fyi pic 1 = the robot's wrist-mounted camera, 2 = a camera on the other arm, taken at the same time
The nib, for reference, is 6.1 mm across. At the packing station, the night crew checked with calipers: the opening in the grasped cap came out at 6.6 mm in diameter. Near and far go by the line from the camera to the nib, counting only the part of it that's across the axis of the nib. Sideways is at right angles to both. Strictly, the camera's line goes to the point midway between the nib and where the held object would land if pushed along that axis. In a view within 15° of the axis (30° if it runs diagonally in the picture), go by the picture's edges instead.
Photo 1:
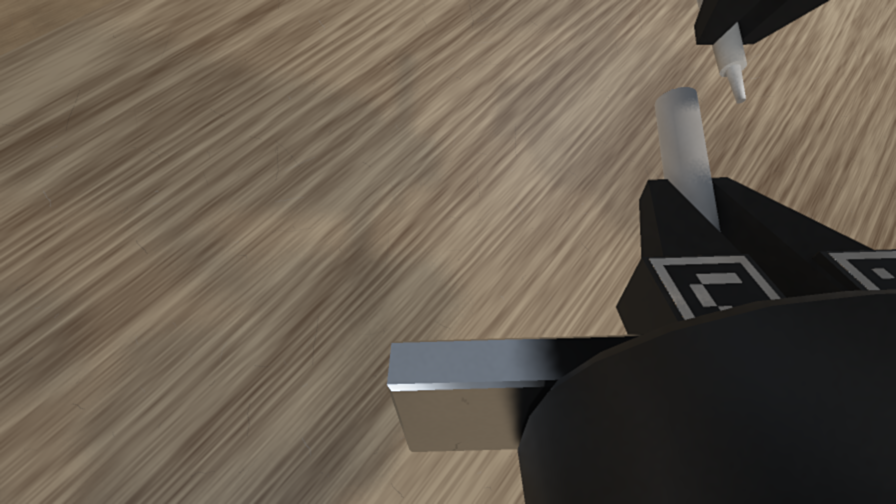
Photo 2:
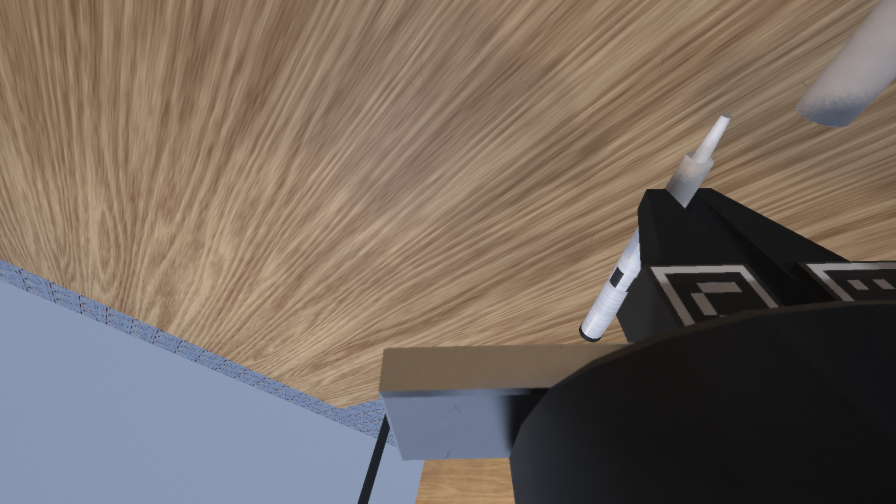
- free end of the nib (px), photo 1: (741, 101)
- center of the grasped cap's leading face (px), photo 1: (675, 98)
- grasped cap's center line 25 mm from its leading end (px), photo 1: (689, 193)
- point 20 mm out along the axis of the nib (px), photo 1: (759, 175)
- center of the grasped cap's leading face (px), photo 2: (820, 116)
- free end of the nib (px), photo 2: (726, 115)
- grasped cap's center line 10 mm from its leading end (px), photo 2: (872, 58)
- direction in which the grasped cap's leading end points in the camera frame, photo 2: [-0.03, 0.65, 0.76]
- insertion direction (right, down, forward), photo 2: [0.00, 0.65, 0.76]
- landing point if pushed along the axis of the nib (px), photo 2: (819, 117)
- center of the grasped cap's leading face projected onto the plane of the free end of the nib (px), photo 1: (674, 97)
